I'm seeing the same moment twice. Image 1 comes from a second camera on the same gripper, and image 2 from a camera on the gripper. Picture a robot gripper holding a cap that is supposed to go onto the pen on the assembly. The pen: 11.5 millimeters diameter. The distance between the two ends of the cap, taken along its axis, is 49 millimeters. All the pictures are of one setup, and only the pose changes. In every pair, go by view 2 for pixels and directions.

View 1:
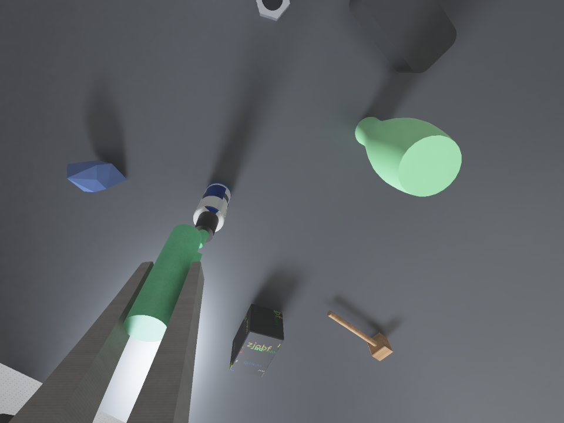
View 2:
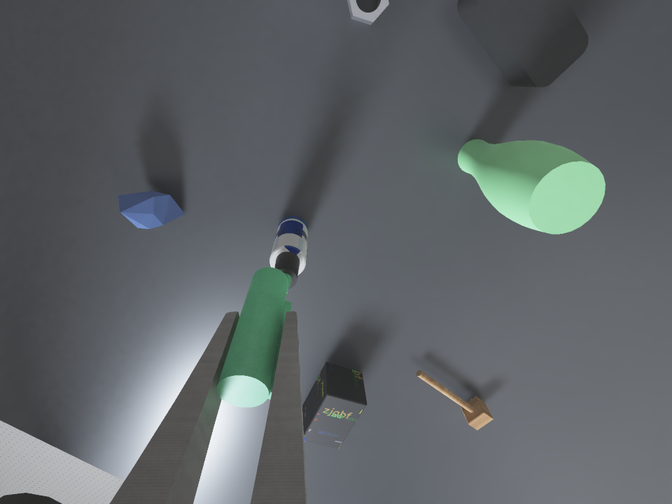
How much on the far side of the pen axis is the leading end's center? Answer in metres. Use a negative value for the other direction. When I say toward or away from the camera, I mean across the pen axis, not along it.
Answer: -0.0058
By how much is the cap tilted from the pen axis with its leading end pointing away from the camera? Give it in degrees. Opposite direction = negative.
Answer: -7
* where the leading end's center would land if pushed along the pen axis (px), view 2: [271, 277]
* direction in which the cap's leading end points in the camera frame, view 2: [-0.01, -0.54, 0.84]

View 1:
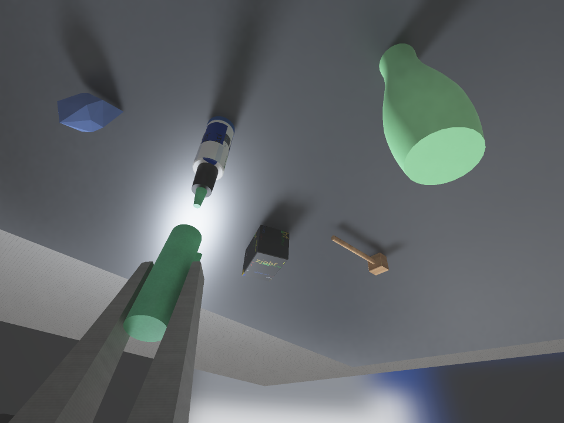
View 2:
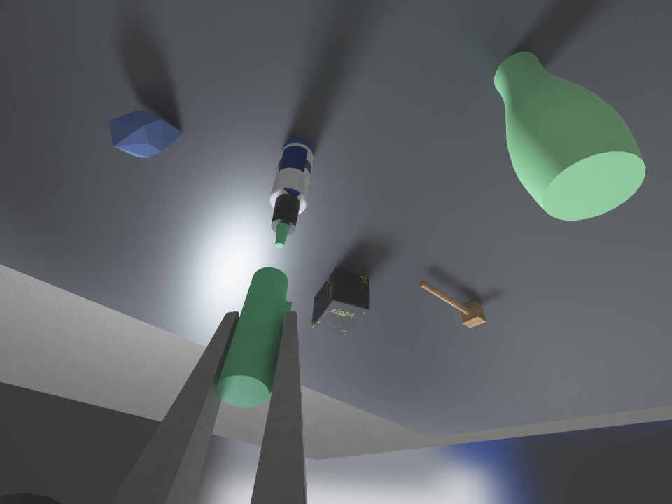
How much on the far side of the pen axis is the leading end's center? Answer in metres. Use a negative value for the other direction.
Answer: +0.0024
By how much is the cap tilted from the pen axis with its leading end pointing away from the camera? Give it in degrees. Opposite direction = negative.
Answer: +17
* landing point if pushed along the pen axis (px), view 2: [277, 248]
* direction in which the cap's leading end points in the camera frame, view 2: [-0.01, -0.54, 0.84]

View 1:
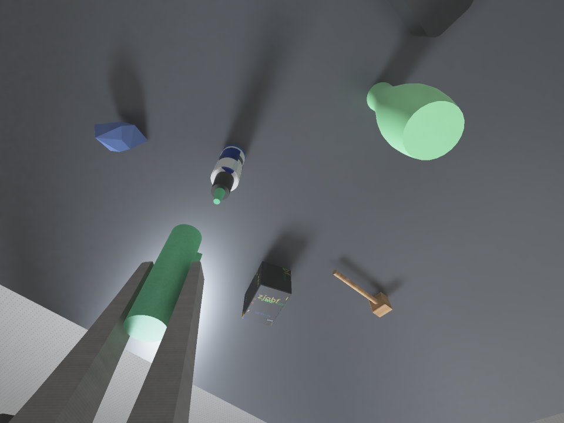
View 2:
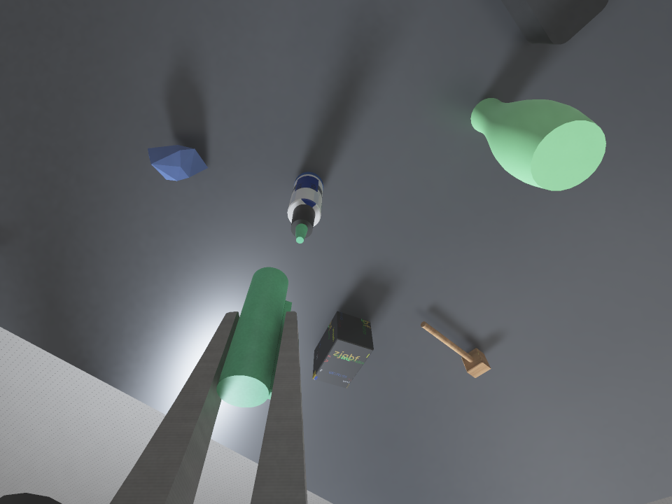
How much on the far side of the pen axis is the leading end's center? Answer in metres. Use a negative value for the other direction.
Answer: +0.0057
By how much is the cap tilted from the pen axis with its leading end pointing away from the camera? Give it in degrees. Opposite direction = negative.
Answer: -1
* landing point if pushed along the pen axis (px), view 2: [279, 246]
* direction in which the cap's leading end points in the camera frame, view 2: [-0.01, -0.54, 0.84]
